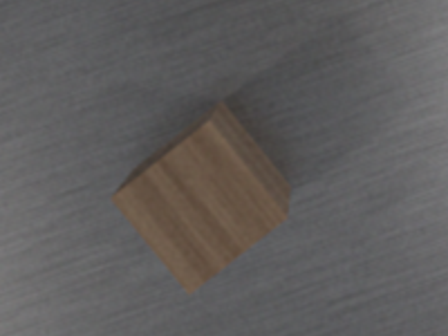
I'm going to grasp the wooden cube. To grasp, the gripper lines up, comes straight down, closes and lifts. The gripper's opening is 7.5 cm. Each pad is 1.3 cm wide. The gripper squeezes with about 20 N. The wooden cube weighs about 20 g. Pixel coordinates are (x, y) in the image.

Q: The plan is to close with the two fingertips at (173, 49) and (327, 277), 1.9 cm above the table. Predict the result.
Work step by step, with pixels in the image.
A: Way in: clear.
The fingers overlap it by 1.4 cm from their tips.
Width at the pads: 3.2 cm
Once gripped, the pads press on it head-on.
Weight: about 20 g
Center of mass: (206, 192), 1.4 cm horizontally from the middle of where it's gripped
The pads can hold that.
Answer: It's held firmly, and lifts cleanly.
